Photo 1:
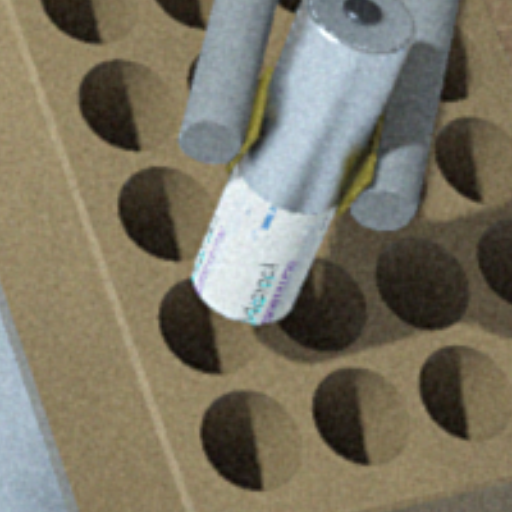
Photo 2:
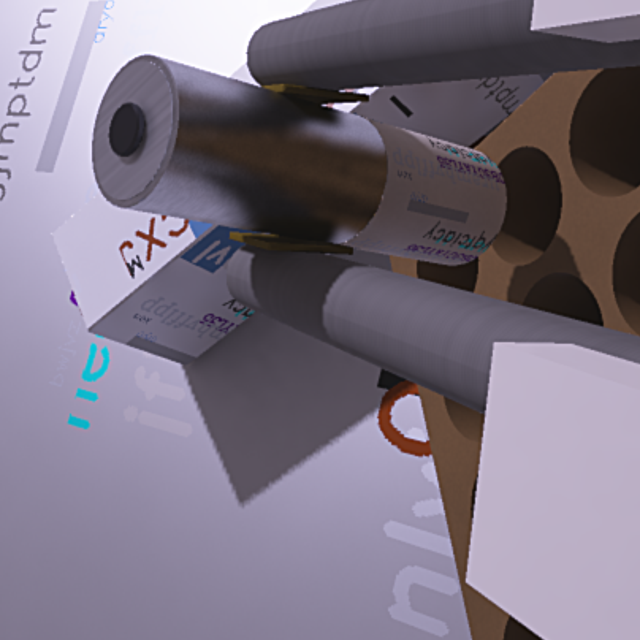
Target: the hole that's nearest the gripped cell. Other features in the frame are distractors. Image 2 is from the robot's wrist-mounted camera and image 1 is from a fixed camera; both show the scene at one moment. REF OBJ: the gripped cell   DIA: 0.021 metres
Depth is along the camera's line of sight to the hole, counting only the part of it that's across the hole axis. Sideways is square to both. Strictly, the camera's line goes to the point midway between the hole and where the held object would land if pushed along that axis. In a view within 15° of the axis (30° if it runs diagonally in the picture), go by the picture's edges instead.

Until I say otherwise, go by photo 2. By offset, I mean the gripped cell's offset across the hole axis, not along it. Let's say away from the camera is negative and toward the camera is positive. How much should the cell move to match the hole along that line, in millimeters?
-2.1 mm
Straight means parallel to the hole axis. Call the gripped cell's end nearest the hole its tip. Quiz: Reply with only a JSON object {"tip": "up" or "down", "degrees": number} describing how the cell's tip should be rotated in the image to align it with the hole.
{"tip": "up", "degrees": 6}
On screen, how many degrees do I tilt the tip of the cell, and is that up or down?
6°, up
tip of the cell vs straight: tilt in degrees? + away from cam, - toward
+16°
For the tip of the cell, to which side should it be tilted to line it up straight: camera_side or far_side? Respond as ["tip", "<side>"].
["tip", "camera_side"]
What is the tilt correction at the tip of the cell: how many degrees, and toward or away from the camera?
16° toward the camera
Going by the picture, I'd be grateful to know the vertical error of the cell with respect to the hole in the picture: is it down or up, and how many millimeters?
Down, 1.2 mm
